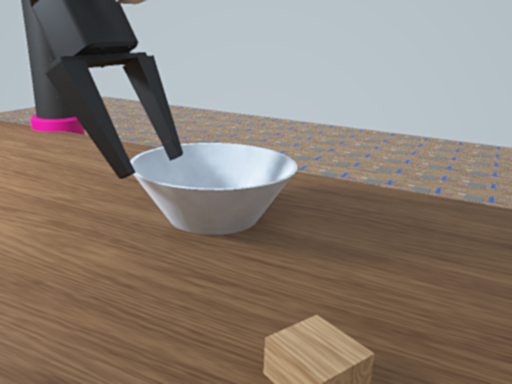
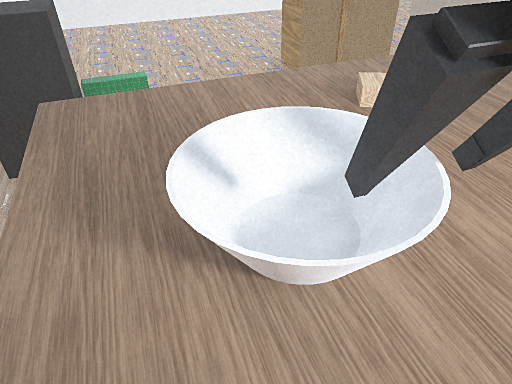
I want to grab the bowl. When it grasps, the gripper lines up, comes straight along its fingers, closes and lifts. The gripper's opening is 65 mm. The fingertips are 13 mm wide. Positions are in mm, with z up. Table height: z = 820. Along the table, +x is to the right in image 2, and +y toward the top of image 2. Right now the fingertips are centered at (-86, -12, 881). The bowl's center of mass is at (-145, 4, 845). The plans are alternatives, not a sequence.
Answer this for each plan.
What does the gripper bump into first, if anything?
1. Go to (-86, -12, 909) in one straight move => Nothing
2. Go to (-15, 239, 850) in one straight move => The bowl
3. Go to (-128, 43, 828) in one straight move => The bowl
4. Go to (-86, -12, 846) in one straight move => Nothing
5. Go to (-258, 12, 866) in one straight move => The bowl
